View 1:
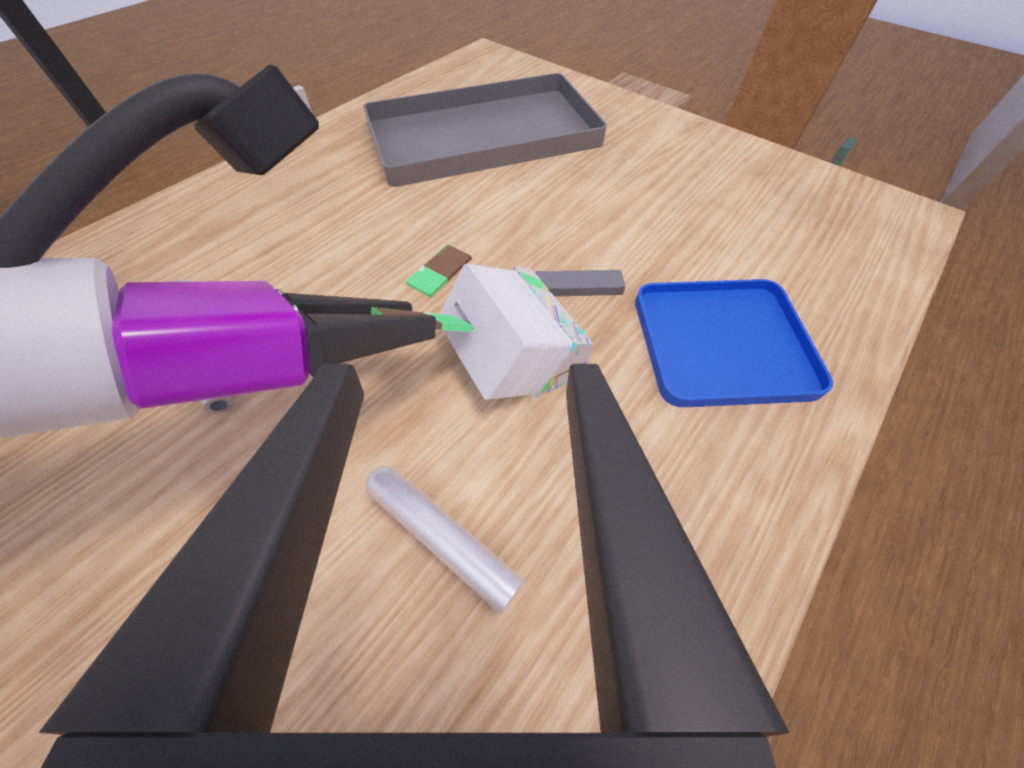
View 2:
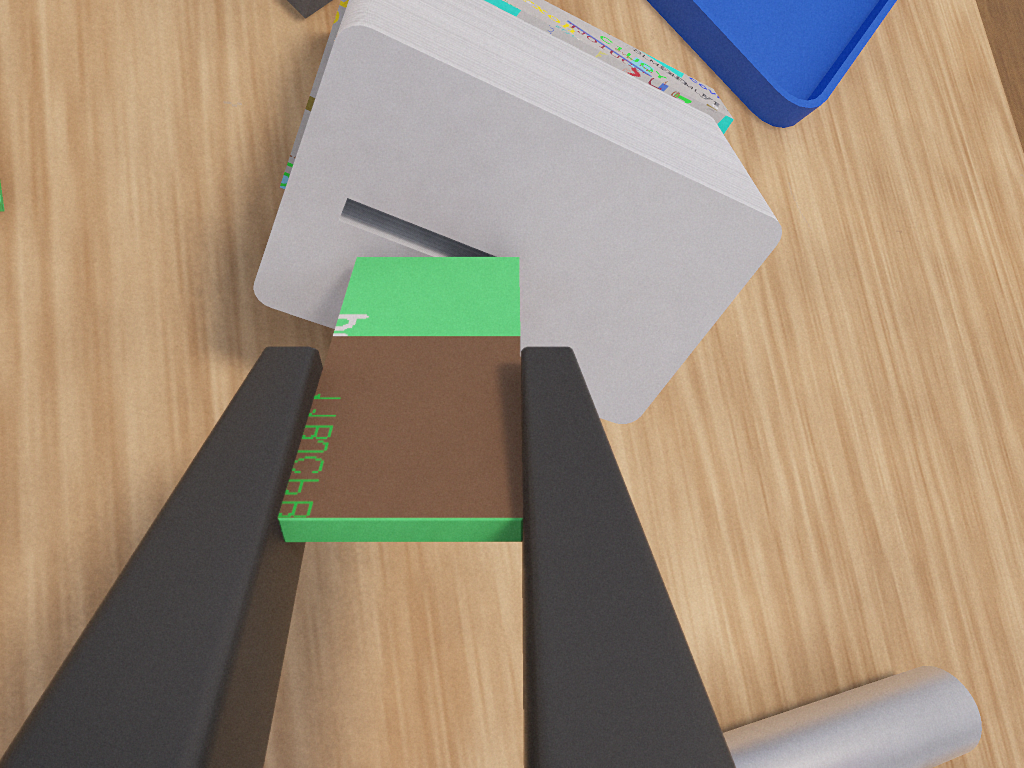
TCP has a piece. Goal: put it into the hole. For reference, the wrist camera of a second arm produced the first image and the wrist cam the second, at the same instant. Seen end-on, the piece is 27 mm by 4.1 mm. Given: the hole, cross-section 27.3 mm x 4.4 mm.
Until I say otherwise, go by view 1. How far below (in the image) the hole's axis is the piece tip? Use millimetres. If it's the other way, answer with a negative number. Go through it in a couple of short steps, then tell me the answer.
Tip at [462, 323], hole at [463, 316]
Gap along the axis ≈ 2.1 mm
Pushed straight in, it lands at [464, 323]
Its miss has a component of 6.7 px down in the image
Scale that way ≈ 1.5 px/mm
Offset = 6.7 / 1.5 = 4.5 mm
Answer: 4.5

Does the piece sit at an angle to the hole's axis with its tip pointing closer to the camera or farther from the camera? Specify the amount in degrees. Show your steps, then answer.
If it were straight, the piece would be seen about 54° from end-on
It's seen about 57° from end-on
Its back end leans 57 - 54 = 3° farther from the camera, so its tip points closer to the camera
Answer: 3° closer

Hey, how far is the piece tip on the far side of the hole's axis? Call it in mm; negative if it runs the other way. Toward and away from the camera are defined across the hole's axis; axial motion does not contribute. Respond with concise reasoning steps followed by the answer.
View 1: tip at [462, 323], hole at [463, 316]
View 2: tip at [438, 266], hole at [422, 239]
Let g be the gap along the axis, d the offset away from view 1's camera, and s the offset downward in view 1
s ≈ 4.5 mm
In view 1 it looks 0.8 mm out along the axis: 0.81 g + 0.59 d - 0.01 s = 0.8
In view 2 it looks 3.0 mm across the axis (right is positive): -0.93 d + 0.36 s = 3.0
Solving: g = 2.1 mm, d = -1.5 mm
Answer: -1.5

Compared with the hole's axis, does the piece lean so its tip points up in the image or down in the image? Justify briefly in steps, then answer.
Tip at [462, 323]
10 mm back along its center line: [449, 322]
If it were straight, that would be at [449, 322]
The difference has a component of 0.6 px up in the image
At about 1.54 px/mm, that's 0.6 / 1.54 = 0.4 mm
Its back end leans asin(0.4 / 10) = 2° that way, so its tip points down in the image
Answer: down

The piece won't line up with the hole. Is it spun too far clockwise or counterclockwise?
It's spun 26° too far counterclockwise.

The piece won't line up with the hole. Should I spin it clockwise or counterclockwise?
Spin it 26° clockwise.

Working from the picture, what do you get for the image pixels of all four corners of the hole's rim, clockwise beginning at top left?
[456, 300], [473, 328], [471, 333], [453, 305]

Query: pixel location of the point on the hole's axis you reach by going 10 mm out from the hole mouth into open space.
[451, 316]

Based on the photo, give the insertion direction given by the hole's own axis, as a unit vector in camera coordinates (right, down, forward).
[0.74, -0.06, 0.67]

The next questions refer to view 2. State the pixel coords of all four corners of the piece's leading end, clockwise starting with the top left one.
[357, 256], [519, 256], [519, 277], [360, 277]

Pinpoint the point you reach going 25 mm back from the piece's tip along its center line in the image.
[426, 356]

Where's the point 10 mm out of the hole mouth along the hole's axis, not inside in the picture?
[420, 272]

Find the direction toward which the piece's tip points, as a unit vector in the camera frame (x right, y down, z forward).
[0.00, -0.63, 0.78]

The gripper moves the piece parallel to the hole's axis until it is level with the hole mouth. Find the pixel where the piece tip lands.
[439, 260]

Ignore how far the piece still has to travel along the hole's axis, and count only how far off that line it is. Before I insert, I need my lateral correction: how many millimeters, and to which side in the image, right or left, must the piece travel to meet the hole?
3.0 mm, left

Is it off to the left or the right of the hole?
right

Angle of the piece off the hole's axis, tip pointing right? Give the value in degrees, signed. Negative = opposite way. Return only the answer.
3
